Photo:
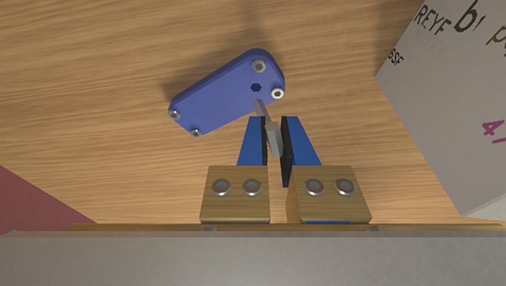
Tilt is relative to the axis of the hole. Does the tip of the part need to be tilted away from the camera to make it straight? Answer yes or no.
no
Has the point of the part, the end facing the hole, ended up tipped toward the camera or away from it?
Away from it
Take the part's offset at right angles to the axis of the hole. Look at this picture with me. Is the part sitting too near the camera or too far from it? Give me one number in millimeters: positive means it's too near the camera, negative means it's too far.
-1.3 mm
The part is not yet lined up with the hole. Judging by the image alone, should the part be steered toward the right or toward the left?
Toward the left
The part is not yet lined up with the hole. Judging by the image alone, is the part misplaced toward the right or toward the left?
Toward the right
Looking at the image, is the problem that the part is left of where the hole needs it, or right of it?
It's right of it.
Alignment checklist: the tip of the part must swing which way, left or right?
right
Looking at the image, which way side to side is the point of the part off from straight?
Left
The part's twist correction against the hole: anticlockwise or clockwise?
The twist correction is anticlockwise.
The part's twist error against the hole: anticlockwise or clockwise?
The twist error is clockwise.
